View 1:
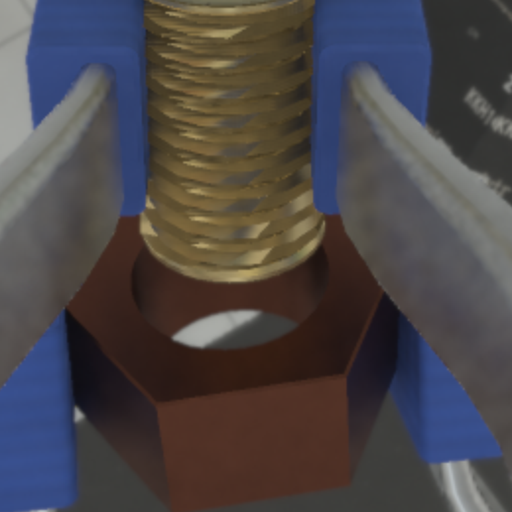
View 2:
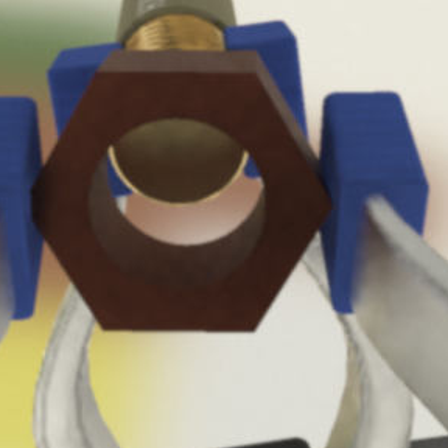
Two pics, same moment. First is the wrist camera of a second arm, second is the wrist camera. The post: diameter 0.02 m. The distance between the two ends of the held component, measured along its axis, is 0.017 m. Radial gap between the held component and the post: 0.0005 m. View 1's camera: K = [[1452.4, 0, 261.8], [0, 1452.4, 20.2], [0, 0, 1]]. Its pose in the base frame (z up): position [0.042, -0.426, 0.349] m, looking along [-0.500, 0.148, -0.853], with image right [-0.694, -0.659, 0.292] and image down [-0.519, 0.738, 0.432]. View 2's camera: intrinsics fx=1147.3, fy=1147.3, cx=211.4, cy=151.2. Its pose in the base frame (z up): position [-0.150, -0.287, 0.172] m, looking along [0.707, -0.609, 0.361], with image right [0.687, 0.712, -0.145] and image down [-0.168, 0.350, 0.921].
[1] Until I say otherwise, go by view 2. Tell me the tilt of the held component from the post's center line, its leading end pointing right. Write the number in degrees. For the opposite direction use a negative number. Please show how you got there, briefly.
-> Leading end at (185, 169)
10 mm back along its center line: (180, 189)
If it were straight, that would be at (186, 200)
The difference has a component of 5.3 px left
At about 8.04 px/mm, that's 5.3 / 8.04 = 0.7 mm
Its tail end leans asin(0.7 / 10) = 4° that way, so its leading end points right
Answer: 4
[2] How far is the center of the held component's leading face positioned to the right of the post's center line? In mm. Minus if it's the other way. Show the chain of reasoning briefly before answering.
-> Leading end at (185, 169), post at (179, 142)
Gap along the axis ≈ 3.6 mm
Pushed straight on, it lands at (185, 159)
Its miss has a component of 5.9 px right
Scale that way ≈ 7.39 px/mm
Offset = 5.9 / 7.39 = 0.8 mm
Answer: 0.8
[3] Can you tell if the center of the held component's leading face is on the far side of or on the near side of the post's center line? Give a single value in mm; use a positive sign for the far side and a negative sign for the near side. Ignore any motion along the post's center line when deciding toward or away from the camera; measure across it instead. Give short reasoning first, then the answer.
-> View 2: leading end at (185, 169), post at (179, 142)
View 1: leading end at (229, 272), post at (233, 230)
Let g be the gap along the axis, d the offset away from view 2's camera, and s the offset to the right in view 2
s ≈ 0.8 mm
In view 2 it looks 3.6 mm out along the axis: 0.36 g + 0.93 d - 0.01 s = 3.6
In view 1 it looks 4.4 mm out along the axis: 0.82 g + 0.58 d + 0.06 s = 4.4
Solving: g = 3.5 mm, d = 2.5 mm
Answer: 2.5
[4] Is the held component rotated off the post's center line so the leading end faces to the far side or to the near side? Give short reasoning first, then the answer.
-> If it were straight, the held component would be seen about 22° from end-on
It's seen about 15° from end-on
Its tail end leans 22 - 15 = 7° to the near side, so its leading end points to the far side
Answer: Far side
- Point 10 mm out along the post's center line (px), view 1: (235, 305)
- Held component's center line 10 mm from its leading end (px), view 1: (236, 338)
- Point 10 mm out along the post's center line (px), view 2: (179, 171)
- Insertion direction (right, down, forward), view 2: [-0.03, -0.37, 0.93]
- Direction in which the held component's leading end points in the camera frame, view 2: [0.04, -0.24, 0.97]
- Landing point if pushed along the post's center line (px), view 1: (229, 244)
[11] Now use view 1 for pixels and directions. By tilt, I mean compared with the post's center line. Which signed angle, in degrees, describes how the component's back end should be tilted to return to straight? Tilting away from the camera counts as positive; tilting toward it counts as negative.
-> -8°
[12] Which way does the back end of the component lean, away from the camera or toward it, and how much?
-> Away from the camera, 8 degrees.
